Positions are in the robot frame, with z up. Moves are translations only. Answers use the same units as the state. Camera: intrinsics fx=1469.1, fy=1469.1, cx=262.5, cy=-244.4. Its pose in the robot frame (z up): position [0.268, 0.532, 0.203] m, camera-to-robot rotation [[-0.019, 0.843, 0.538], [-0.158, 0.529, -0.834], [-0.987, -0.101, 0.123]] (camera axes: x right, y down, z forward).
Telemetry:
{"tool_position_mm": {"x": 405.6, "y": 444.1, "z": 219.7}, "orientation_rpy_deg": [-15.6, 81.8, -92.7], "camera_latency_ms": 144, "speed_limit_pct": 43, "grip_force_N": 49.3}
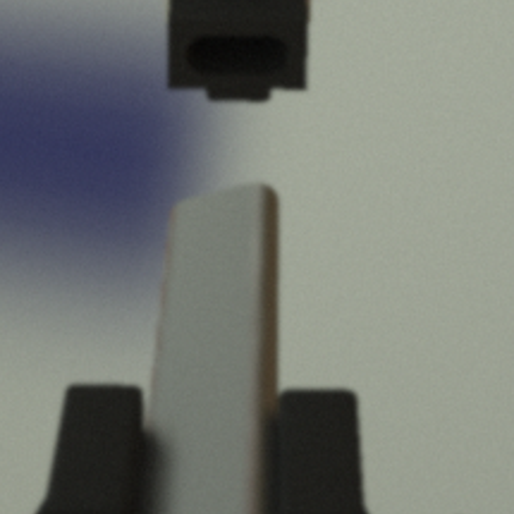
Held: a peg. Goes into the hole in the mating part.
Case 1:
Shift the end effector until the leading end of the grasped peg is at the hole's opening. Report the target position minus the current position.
{"x": 2.9, "y": -30.0, "z": 3.5}
